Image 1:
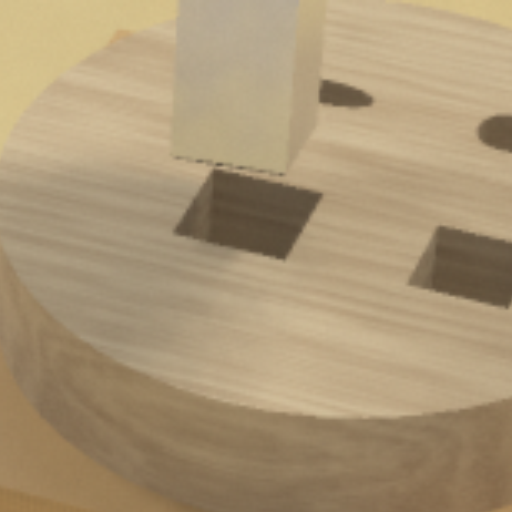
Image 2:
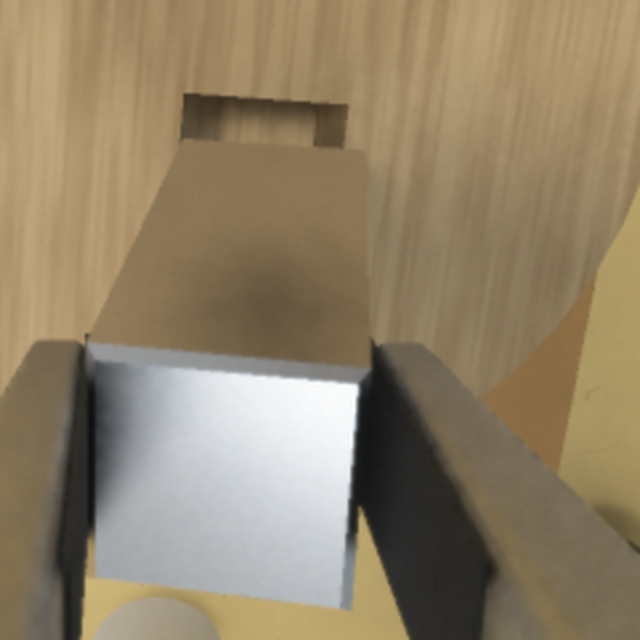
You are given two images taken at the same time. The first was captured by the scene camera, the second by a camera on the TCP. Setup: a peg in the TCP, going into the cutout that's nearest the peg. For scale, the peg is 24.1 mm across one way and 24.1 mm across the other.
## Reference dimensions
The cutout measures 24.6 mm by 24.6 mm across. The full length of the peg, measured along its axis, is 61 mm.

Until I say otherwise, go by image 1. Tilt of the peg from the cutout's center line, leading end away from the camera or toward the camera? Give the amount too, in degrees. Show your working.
If it were straight, the peg would be seen about 55° from end-on
It's seen about 66° from end-on
Its rear end leans 66 - 55 = 11° away from the camera, so its leading end points toward the camera
Answer: 11 degrees toward
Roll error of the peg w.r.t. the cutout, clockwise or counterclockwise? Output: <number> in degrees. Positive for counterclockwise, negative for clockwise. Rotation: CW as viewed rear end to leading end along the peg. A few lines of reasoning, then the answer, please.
Across its leading end, its midline runs from (192, 137) to (296, 153)
Matched to the cutout, that would run from (193, 136) to (295, 155)
So it's rolled about 3° counterclockwise
Answer: 3
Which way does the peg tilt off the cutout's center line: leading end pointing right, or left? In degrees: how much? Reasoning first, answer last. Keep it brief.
Leading end at (243, 145)
20 mm back along its center line: (250, 50)
If it were straight, that would be at (248, 59)
The difference has a component of 1.1 px right
At about 5.04 px/mm, that's 1.1 / 5.04 = 0.2 mm
Its rear end leans asin(0.2 / 20) = 1° that way, so its leading end points left
Answer: 1 degree left
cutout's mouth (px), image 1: (248, 213)
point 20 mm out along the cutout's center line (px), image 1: (253, 130)
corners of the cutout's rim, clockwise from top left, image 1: (213, 167), (324, 193), (284, 260), (172, 233)
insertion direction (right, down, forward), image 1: [0.01, 0.65, 0.76]
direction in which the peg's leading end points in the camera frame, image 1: [-0.01, 0.77, 0.63]
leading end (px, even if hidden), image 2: (269, 226)
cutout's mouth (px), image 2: (258, 178)
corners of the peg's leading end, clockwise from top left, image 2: (191, 144), (355, 154), (345, 305), (188, 292)
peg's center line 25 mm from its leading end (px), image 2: (254, 304)
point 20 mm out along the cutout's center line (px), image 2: (273, 223)
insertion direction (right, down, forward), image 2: [-0.01, -0.27, 0.96]
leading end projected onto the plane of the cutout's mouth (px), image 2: (257, 189)
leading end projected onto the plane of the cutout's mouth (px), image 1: (240, 211)
